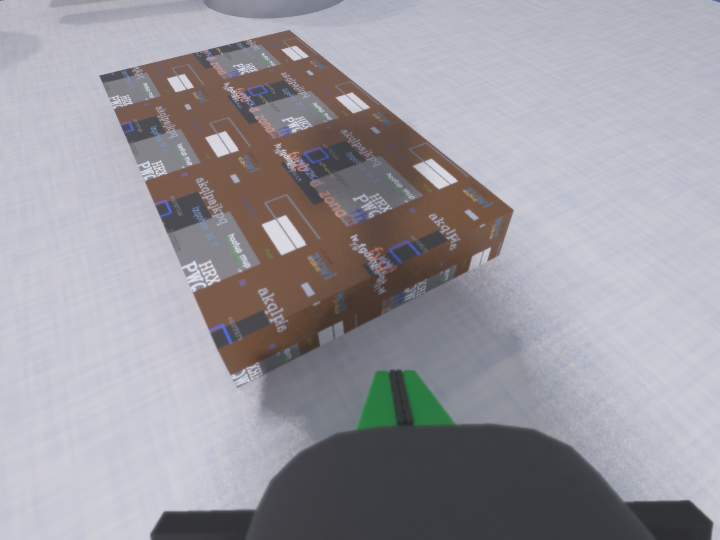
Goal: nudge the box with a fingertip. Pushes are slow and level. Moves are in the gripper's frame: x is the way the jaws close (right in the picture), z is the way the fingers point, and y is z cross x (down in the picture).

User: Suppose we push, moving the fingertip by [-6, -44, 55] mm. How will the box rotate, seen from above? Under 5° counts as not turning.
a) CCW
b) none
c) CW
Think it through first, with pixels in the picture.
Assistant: The push goes from [395, 388] to [370, 234].
In the picture, it goes mostly up.
The center of mass is at [271, 153].
The push's line passes right of the center of mass.
Pushing up, right of the center of mass, turns it counterclockwise.
Answer: a
